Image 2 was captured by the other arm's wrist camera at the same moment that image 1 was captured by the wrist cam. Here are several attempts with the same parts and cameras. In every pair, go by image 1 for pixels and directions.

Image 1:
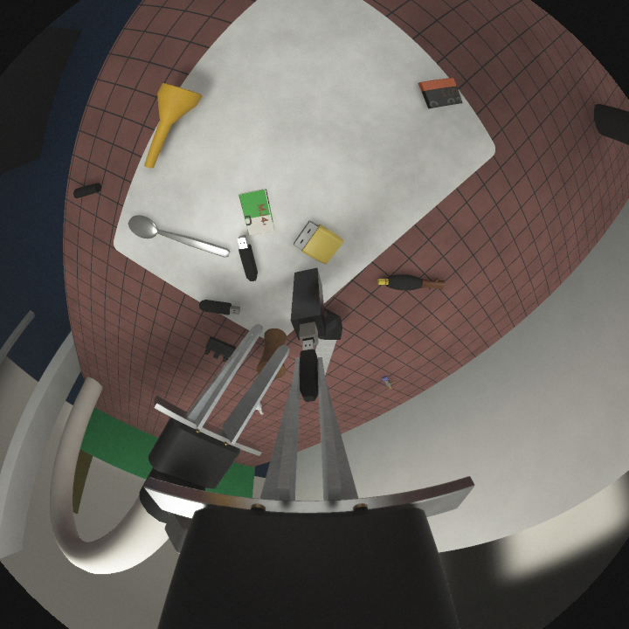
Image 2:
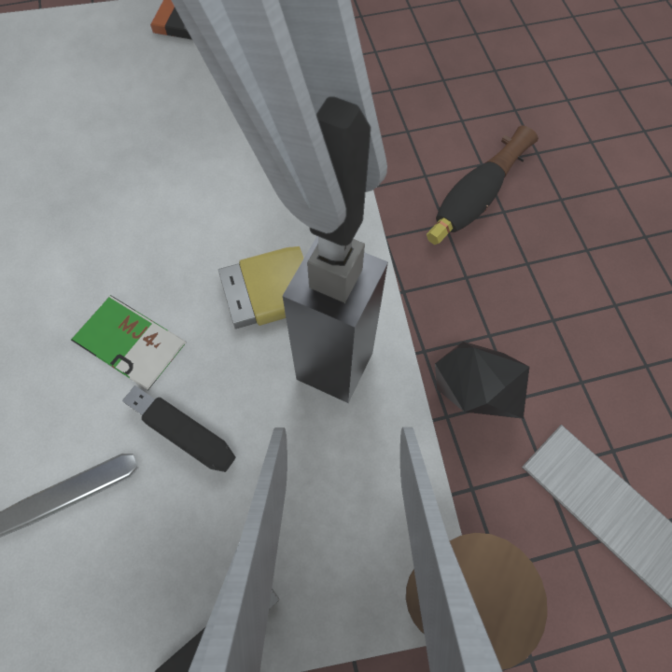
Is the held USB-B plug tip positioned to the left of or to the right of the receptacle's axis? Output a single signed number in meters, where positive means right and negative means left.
-0.0002
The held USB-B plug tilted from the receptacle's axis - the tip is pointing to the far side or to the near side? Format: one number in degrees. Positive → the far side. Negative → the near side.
0
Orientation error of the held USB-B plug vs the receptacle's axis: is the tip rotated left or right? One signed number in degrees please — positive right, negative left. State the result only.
0
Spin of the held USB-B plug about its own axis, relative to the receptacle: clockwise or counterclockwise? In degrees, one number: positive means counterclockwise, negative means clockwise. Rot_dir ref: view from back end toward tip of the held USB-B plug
0
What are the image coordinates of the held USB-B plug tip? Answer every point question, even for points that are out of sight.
(308,342)
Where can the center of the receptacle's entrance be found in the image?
(309,341)
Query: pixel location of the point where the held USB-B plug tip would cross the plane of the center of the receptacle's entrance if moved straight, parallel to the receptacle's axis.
(308,341)

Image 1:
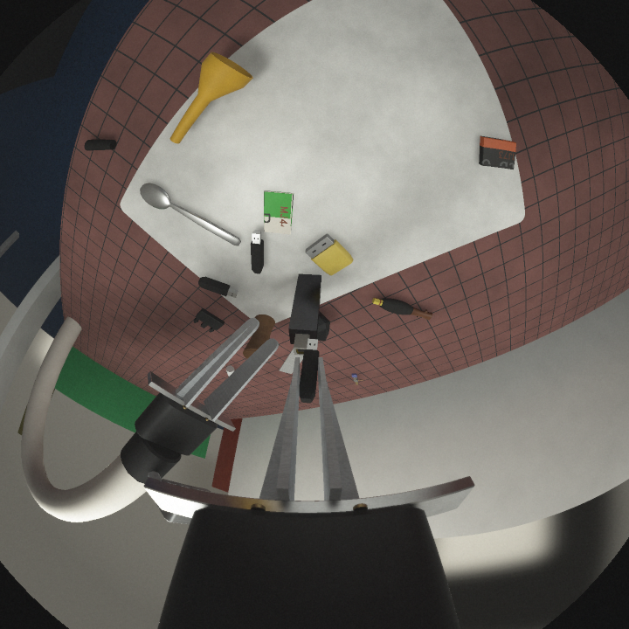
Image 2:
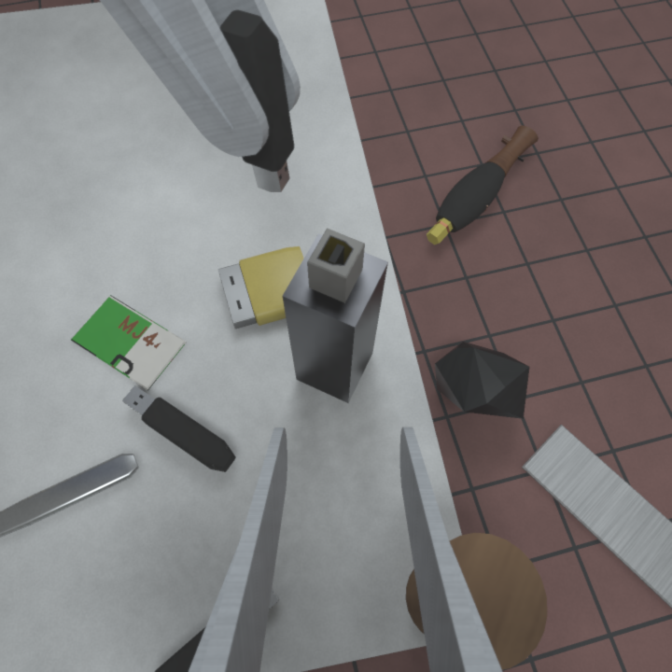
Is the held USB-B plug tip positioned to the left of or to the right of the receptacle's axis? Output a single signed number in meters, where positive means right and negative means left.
0.0091
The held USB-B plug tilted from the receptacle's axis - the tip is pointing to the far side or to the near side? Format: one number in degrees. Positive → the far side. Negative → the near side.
3
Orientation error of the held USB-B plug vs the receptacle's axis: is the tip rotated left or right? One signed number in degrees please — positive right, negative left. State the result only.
1
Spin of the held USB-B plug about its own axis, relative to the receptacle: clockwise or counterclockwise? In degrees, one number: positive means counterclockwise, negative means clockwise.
0
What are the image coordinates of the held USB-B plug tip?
(313,341)
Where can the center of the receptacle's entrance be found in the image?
(301,351)
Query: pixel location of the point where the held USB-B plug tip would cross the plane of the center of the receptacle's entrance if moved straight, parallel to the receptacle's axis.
(313,336)

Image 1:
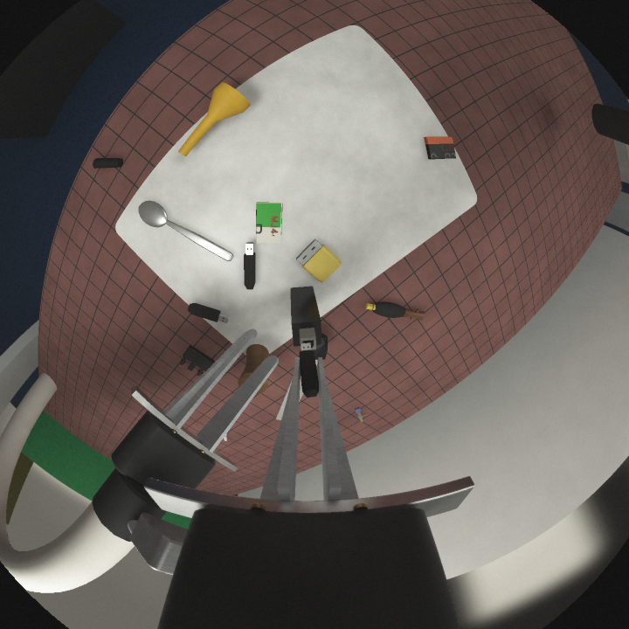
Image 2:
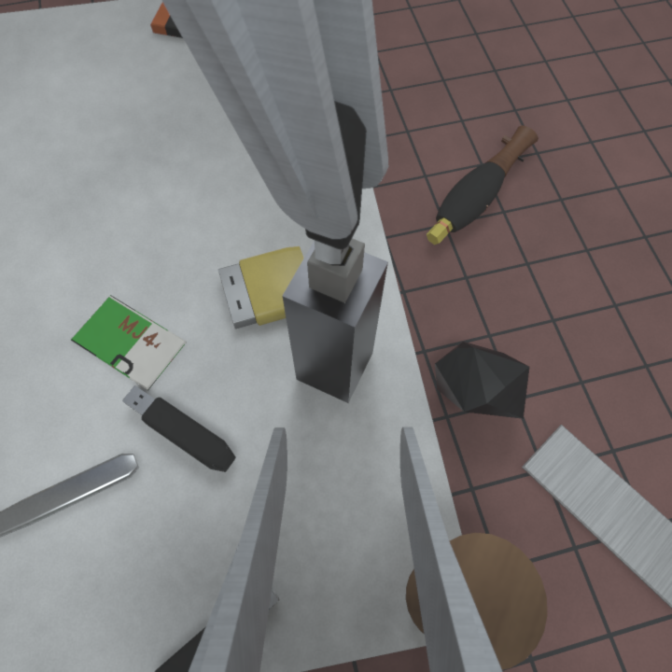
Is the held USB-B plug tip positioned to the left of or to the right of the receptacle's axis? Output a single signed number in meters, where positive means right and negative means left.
-0.0022
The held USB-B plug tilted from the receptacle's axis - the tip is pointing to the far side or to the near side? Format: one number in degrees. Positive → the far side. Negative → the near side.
0
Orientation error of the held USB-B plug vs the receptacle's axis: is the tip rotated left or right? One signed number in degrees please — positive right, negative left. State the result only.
0
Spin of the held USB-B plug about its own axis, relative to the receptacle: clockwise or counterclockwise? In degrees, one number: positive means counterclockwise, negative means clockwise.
1
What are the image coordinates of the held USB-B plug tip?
(305,346)
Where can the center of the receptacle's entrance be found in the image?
(308,344)
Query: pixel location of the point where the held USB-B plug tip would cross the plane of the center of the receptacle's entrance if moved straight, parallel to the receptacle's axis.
(305,344)
